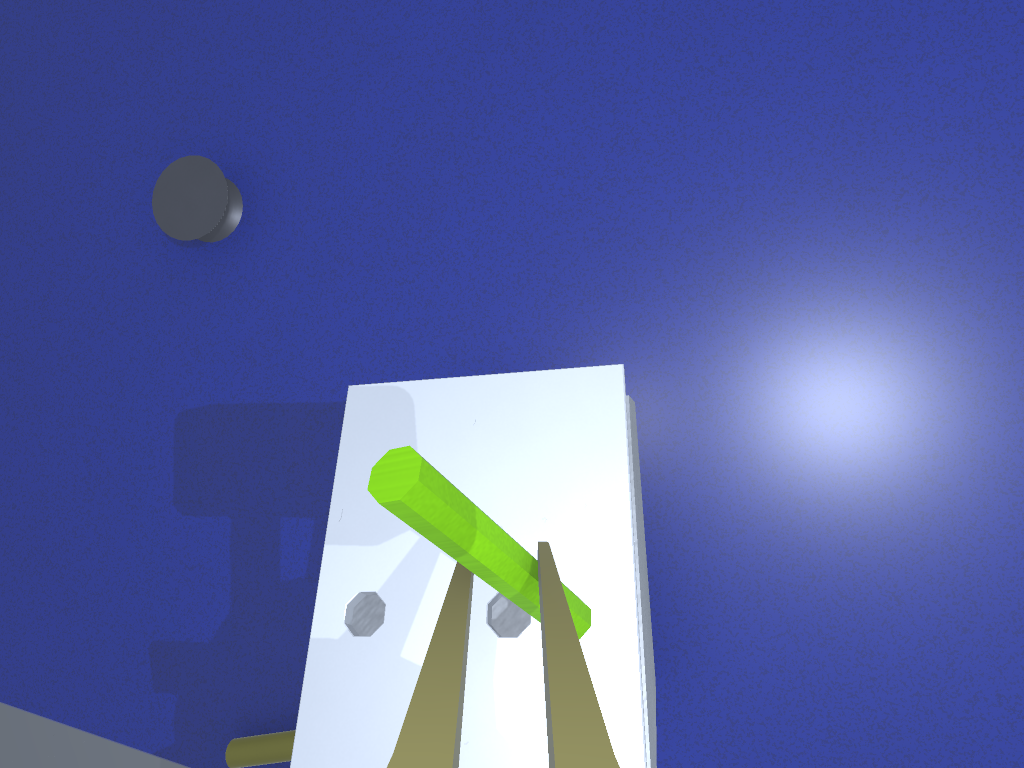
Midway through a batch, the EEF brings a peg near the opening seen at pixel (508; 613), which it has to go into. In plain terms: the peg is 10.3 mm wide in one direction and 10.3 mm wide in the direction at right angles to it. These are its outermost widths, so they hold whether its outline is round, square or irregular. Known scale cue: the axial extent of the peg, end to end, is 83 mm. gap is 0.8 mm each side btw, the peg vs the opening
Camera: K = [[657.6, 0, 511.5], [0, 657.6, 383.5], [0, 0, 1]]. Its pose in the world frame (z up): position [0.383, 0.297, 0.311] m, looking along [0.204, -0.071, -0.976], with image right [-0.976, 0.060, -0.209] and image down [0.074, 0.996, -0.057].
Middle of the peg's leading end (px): (572, 619)
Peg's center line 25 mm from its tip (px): (532, 587)
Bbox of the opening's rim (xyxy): [487, 590, 530, 636]
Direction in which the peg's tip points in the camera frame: [0.43, 0.55, 0.71]
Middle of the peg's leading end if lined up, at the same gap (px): (505, 611)
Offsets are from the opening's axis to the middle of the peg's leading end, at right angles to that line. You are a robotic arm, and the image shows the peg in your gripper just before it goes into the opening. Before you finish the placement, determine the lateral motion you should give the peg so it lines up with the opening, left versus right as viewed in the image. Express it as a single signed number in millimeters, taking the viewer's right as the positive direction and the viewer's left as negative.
-17.7 mm
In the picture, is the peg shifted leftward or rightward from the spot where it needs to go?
It's shifted rightward.
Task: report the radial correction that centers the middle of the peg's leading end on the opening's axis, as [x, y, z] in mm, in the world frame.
[17.7, -1.8, -0.8]
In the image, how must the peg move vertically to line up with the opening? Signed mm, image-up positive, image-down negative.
+2.4 mm
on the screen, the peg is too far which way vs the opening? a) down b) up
a
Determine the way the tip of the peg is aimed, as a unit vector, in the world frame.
[-0.23, 0.53, -0.82]
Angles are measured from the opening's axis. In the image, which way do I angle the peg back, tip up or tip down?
Tip up
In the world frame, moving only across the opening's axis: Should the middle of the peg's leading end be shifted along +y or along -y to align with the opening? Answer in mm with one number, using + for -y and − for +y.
1.8
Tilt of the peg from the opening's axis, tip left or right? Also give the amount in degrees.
13° right
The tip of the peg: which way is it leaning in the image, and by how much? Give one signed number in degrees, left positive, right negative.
-13°
